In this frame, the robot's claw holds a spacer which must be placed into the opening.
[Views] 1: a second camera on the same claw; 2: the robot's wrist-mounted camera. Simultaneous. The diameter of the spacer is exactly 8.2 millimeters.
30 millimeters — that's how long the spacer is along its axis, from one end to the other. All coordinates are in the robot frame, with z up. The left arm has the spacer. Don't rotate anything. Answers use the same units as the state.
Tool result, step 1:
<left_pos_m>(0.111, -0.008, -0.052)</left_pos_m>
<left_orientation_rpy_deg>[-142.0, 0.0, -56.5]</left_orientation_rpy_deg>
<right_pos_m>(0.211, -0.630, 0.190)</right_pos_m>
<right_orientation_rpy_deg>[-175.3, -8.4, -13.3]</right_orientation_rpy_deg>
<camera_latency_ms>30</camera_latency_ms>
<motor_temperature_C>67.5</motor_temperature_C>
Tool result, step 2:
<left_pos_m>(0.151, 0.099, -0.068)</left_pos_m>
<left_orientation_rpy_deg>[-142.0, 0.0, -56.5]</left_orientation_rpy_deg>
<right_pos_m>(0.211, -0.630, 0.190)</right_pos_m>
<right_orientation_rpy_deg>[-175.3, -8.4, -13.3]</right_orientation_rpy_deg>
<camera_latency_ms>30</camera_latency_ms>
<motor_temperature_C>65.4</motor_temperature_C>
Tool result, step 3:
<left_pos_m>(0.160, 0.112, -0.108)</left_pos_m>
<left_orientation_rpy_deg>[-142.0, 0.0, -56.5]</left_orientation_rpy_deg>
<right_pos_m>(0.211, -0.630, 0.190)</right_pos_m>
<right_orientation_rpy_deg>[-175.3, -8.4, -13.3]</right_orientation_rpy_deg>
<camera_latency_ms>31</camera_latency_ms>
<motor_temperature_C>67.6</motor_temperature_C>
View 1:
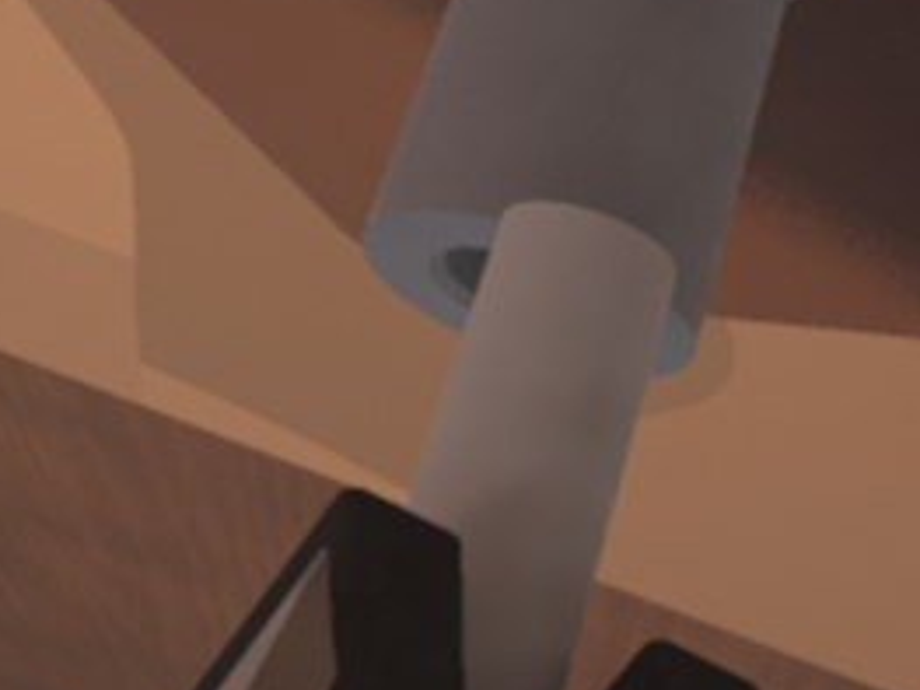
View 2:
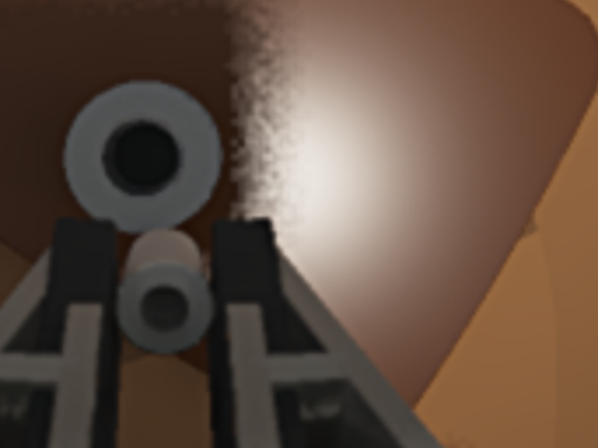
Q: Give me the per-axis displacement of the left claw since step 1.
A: (0.049, 0.120, -0.056)
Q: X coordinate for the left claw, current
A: 0.160
